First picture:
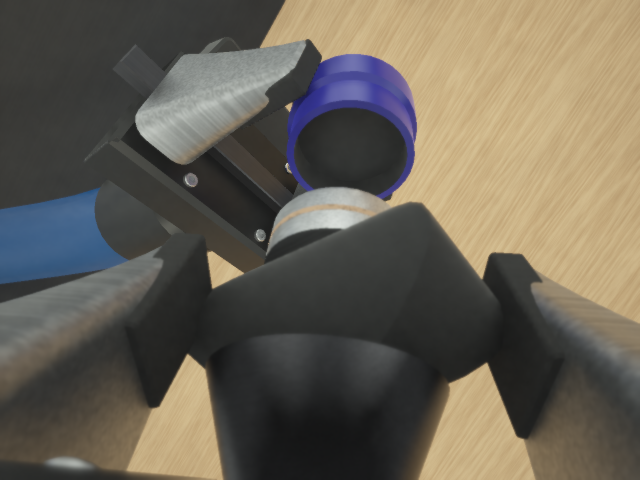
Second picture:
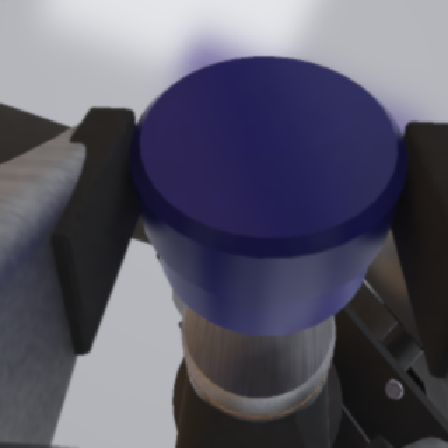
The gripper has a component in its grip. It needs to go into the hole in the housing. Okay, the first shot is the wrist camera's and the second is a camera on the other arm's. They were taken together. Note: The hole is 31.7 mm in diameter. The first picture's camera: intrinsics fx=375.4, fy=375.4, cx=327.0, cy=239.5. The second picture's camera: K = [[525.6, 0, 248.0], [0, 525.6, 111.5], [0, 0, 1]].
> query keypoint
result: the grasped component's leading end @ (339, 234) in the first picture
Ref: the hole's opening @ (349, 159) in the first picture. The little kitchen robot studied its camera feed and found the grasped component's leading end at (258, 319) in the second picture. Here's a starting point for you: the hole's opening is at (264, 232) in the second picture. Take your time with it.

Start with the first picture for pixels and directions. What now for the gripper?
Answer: Shift the component 1.3 mm right and 1.6 mm to the near side. Then push it straight in.
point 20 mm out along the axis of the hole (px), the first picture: (346, 209)
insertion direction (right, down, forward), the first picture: [0.08, -0.76, 0.65]
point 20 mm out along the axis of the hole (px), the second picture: (261, 292)
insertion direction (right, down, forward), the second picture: [0.00, -0.74, -0.67]
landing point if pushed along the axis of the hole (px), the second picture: (260, 242)
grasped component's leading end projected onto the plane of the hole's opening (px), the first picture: (344, 163)
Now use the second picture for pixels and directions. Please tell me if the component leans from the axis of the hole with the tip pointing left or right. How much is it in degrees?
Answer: 1° left
